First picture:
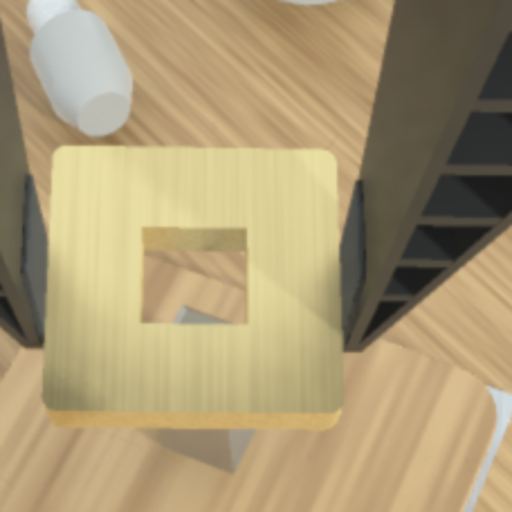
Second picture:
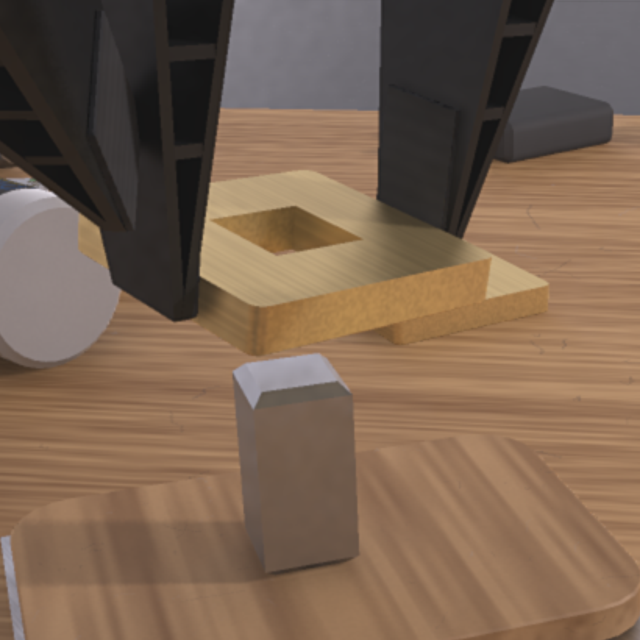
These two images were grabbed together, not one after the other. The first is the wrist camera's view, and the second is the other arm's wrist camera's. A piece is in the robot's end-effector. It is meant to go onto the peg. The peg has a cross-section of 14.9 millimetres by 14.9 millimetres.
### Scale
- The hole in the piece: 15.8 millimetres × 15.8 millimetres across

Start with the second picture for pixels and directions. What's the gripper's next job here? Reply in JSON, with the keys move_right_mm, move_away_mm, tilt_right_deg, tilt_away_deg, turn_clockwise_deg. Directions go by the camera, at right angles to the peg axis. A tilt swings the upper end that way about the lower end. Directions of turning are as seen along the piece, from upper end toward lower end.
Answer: {"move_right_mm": 0.3, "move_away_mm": 0.0, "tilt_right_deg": -8, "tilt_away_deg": 2, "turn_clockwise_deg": 25}
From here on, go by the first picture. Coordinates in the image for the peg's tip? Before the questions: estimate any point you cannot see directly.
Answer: (202, 348)
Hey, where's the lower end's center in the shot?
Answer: (194, 296)
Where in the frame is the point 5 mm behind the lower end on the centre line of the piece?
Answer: (194, 281)
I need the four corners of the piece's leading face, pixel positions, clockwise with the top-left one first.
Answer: (58, 171), (330, 175), (338, 430), (47, 428)
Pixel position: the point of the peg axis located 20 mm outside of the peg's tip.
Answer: (192, 280)
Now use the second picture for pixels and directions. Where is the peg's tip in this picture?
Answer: (290, 372)
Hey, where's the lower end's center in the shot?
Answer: (282, 275)
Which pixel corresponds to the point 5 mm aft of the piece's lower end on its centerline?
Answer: (285, 242)
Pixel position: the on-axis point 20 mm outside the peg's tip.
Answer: (282, 243)
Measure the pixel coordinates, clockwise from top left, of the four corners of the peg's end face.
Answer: (245, 363), (317, 353), (337, 380), (261, 391)
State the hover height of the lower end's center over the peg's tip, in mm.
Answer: 15 mm
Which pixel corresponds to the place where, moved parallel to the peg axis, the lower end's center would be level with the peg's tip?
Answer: (289, 372)
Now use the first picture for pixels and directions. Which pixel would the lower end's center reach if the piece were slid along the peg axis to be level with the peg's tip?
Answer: (201, 347)
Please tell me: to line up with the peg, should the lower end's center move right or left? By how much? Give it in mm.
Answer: 0 mm
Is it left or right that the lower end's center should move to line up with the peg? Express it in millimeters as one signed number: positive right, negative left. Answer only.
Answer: 0
